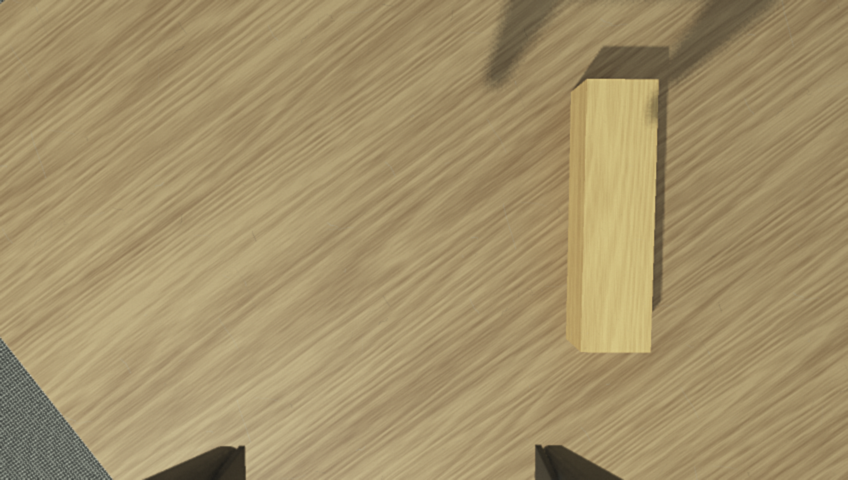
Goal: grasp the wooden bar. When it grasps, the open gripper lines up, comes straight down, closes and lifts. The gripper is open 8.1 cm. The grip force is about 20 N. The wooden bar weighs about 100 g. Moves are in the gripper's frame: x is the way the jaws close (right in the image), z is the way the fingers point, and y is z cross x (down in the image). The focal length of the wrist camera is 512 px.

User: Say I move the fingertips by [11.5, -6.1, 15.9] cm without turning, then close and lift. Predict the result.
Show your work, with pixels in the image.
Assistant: Open fingertips: [535, 227] and [673, 226]
Their height above the table: 1.0 cm
Way in: clear.
The fingers overlap it by 2.0 cm from their tips.
Width at the pads: 3.7 cm
Once gripped, the pads press on it head-on.
Weight: about 100 g
Center of mass: [609, 217], 0.6 cm horizontally from the middle of where it's gripped
The pads can hold that.
Answer: It's held firmly, and lifts cleanly.

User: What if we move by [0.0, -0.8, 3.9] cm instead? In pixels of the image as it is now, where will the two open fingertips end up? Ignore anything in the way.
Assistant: [283, 386] and [511, 385]

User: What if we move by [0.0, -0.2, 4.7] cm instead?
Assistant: [290, 394] and [507, 393]

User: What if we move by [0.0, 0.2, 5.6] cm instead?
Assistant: [296, 397] and [503, 396]

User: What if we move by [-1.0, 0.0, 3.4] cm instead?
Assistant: [252, 414] and [486, 413]

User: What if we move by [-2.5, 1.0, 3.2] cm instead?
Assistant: [207, 443] and [441, 443]

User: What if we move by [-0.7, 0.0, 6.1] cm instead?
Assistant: [282, 387] and [484, 386]

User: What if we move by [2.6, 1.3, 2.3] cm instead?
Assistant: [351, 466] and [598, 465]
